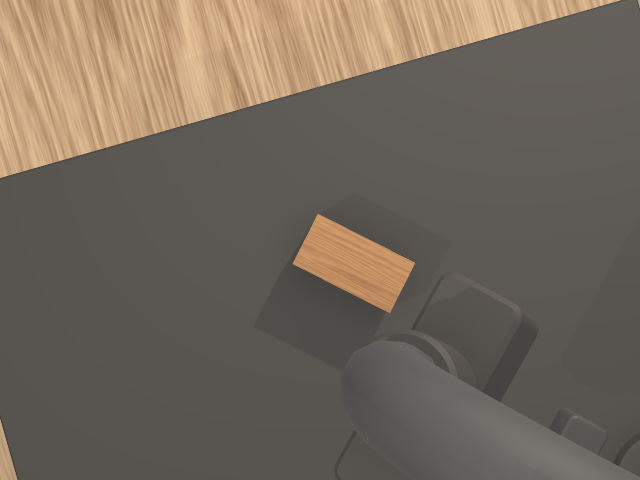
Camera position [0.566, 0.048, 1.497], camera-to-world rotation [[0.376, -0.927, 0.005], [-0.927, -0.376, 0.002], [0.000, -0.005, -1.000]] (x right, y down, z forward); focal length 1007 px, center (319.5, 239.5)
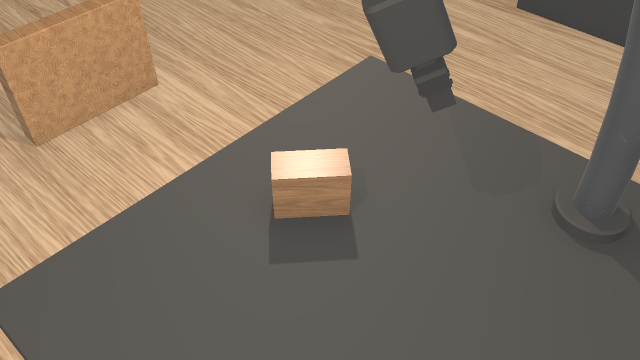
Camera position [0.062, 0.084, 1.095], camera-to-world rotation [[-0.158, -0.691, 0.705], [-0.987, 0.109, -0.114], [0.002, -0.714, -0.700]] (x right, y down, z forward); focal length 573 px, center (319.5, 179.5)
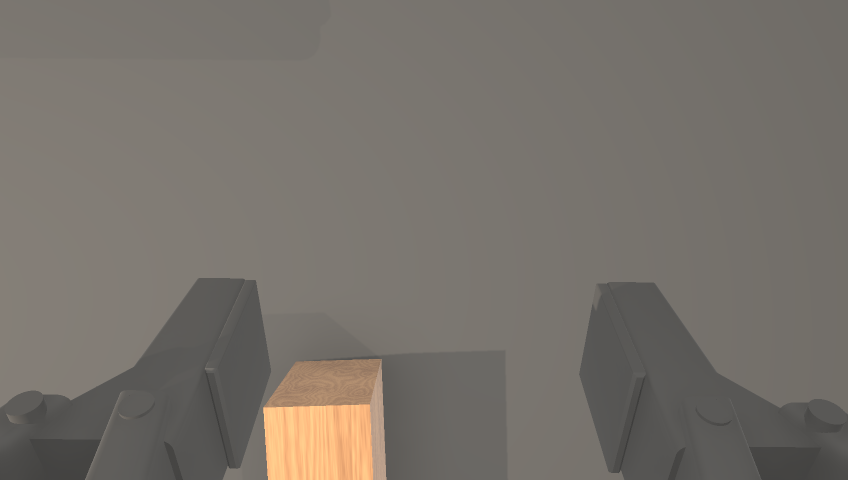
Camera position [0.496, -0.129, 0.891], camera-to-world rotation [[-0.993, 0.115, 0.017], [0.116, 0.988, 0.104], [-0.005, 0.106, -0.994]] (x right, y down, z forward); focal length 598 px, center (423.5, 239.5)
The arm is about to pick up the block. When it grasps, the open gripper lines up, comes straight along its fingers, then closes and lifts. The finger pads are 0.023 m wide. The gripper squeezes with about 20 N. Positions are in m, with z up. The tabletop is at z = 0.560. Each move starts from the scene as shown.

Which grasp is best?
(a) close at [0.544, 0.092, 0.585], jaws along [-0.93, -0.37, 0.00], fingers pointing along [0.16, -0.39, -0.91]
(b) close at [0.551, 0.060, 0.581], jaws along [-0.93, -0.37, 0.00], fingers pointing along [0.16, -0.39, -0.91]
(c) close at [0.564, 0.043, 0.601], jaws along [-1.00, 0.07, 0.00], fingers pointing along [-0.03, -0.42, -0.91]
(c)

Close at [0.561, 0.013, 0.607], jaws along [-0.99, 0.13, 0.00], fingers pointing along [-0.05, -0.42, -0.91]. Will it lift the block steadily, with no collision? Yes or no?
Yes
